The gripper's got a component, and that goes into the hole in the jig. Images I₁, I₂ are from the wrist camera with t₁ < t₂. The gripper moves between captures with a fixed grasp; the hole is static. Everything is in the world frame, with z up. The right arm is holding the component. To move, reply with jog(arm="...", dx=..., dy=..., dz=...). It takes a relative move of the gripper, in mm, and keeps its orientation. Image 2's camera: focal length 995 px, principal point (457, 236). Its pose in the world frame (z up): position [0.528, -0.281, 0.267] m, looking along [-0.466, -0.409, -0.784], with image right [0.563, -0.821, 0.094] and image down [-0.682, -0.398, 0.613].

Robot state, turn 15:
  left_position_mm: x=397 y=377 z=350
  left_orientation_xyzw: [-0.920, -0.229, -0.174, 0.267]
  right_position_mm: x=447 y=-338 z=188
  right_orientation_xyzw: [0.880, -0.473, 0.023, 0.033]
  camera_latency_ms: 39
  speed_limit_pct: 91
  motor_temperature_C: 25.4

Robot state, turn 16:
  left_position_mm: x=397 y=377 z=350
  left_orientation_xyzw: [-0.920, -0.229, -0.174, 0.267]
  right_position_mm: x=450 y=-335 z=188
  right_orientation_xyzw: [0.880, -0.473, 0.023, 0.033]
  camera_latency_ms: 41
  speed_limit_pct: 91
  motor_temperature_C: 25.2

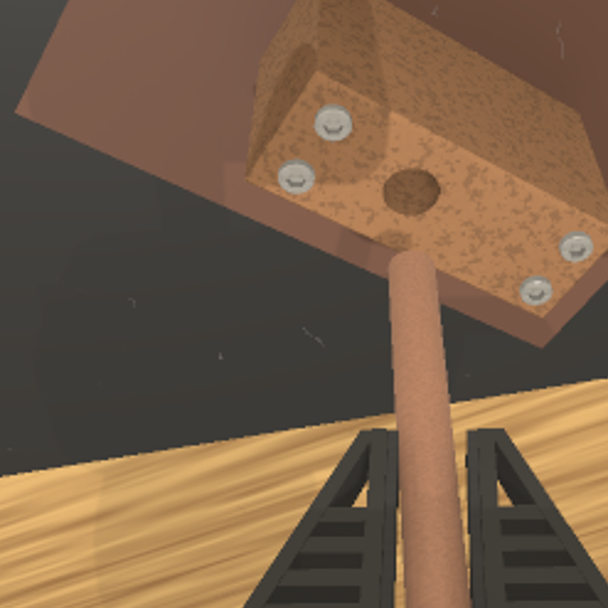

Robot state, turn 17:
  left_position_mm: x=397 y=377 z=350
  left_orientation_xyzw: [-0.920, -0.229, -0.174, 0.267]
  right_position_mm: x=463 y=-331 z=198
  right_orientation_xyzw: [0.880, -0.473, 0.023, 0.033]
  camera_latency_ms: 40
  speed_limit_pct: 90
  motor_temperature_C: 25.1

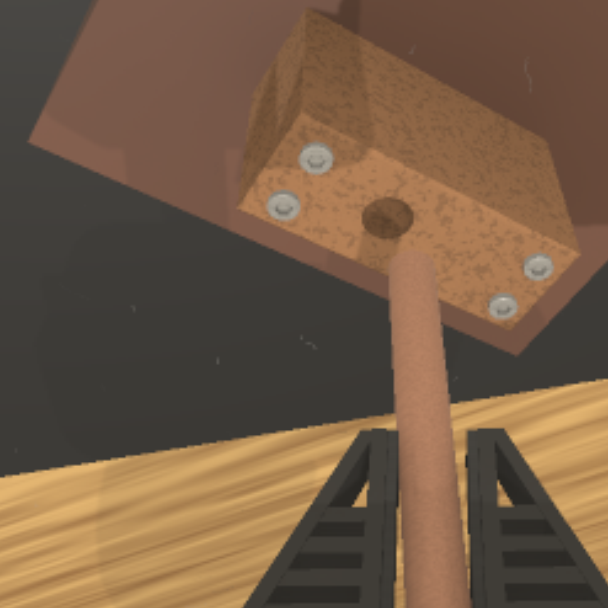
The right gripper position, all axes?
x=463 y=-331 z=198

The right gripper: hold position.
jog(arm="right", dx=0, dy=0, dz=0)
